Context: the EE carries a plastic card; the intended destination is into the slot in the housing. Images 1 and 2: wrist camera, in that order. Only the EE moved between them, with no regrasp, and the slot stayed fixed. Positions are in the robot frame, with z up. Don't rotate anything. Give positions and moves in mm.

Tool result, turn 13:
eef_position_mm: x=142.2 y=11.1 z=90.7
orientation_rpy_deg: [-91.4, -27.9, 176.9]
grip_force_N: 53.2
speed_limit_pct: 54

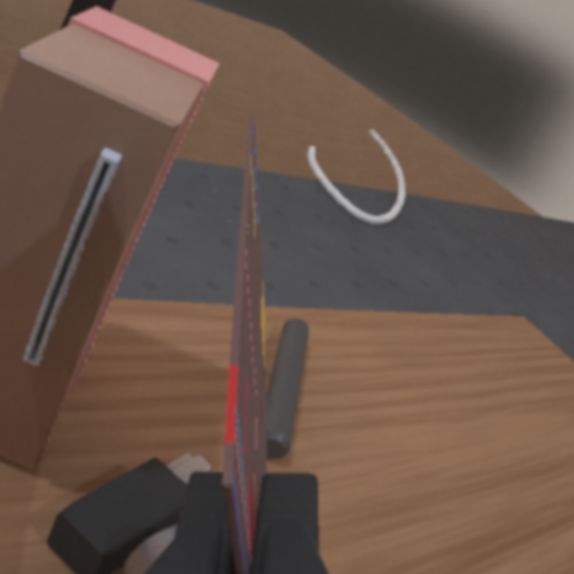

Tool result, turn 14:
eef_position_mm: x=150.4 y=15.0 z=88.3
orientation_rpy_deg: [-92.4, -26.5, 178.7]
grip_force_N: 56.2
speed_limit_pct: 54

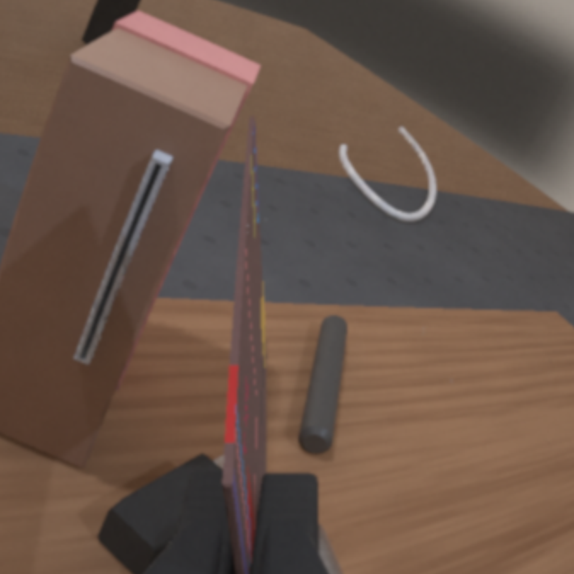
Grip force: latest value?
56.2 N

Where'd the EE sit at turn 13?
x=142.2 y=11.1 z=90.7

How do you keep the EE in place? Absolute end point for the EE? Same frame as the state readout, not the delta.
x=150.4 y=15.0 z=88.3
